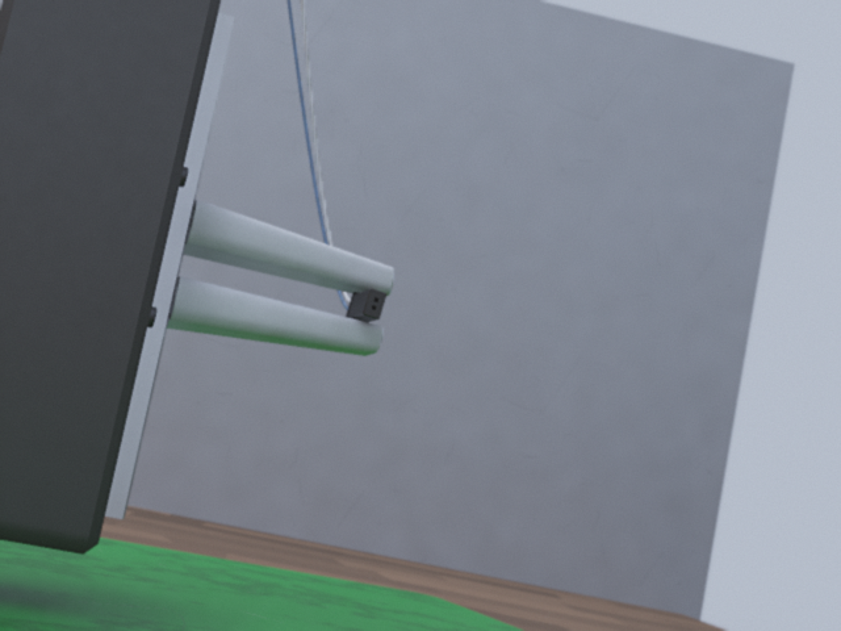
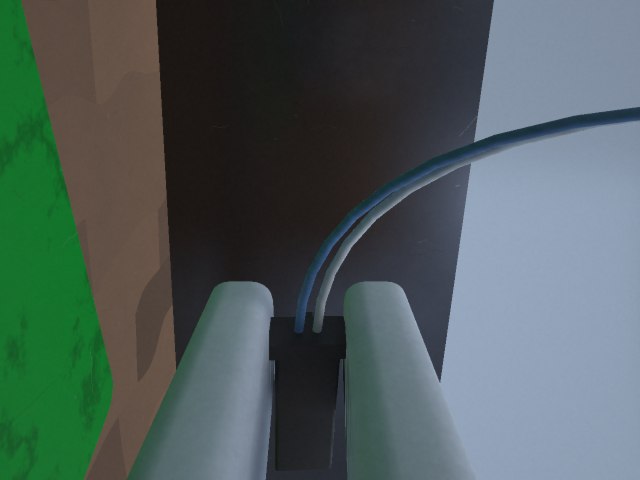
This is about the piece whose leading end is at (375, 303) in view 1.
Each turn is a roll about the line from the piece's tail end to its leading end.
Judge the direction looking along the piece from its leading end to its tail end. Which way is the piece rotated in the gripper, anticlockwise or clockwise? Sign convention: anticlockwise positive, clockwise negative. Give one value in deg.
-5
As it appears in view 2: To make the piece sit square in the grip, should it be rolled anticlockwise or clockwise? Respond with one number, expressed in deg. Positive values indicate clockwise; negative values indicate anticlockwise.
5
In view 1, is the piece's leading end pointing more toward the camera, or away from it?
Toward
